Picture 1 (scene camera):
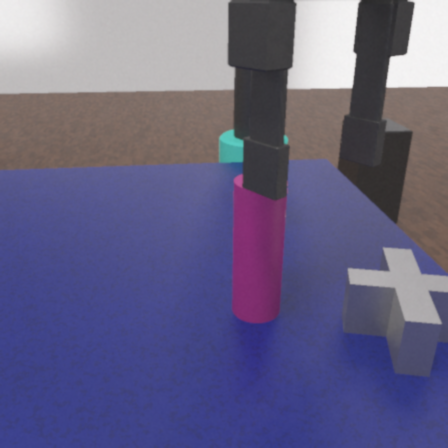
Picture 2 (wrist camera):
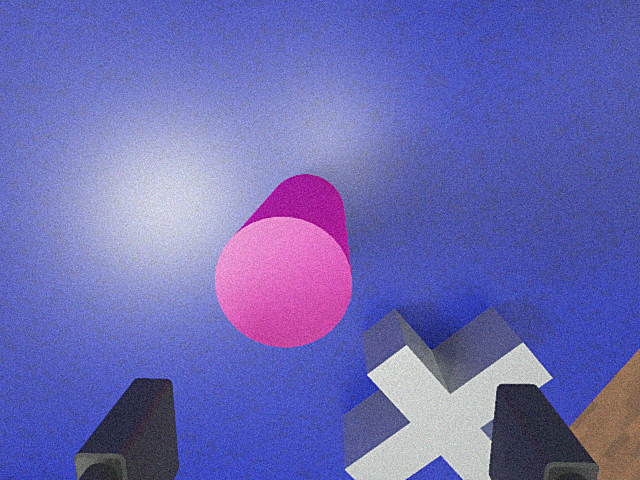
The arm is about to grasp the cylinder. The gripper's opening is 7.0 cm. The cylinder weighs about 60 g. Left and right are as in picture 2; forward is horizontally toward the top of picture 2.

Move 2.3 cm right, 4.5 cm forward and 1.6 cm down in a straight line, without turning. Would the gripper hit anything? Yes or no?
Yes
